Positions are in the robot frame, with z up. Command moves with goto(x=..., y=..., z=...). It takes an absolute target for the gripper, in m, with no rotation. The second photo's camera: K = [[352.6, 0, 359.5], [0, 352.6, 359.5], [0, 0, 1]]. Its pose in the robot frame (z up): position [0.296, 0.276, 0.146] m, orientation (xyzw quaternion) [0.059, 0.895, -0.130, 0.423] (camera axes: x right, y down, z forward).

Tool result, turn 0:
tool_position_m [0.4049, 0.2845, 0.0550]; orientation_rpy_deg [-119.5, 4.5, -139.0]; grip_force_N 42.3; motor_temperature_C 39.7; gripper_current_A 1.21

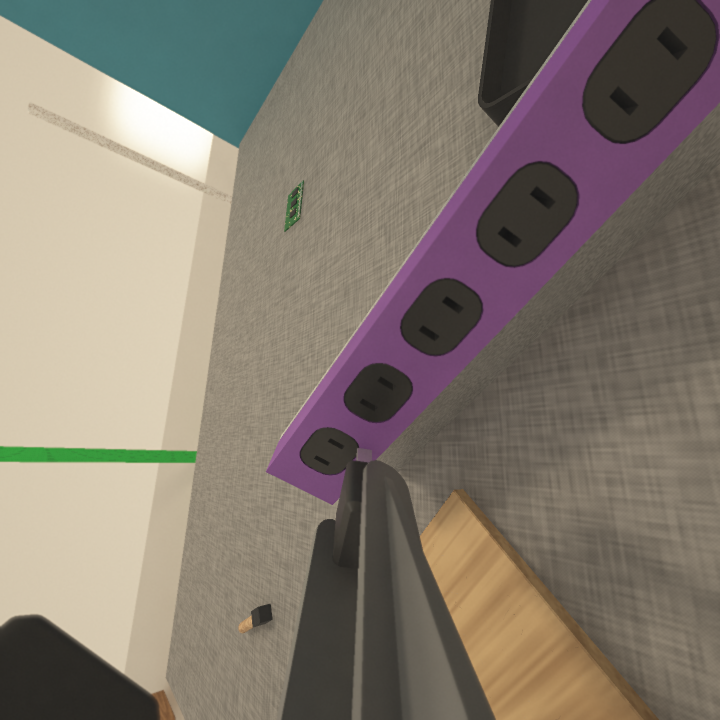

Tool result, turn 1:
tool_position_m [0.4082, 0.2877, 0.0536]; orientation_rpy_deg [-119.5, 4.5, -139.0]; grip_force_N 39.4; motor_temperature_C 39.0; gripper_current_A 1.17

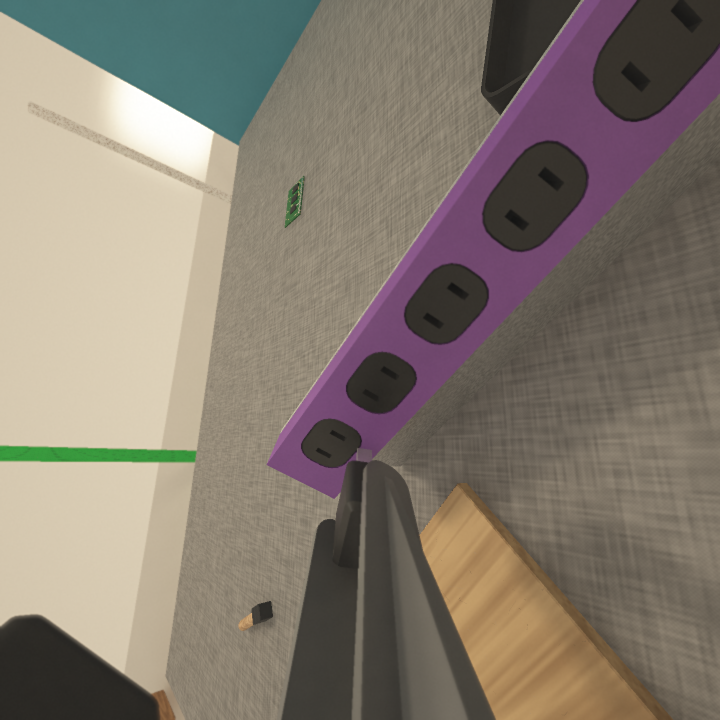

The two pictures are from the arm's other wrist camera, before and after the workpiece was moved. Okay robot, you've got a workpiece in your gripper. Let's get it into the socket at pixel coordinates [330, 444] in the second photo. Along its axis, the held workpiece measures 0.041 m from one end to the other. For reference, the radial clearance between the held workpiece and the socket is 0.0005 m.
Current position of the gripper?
[0.4082, 0.2877, 0.0536]

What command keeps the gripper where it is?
goto(x=0.4082, y=0.2877, z=0.0536)
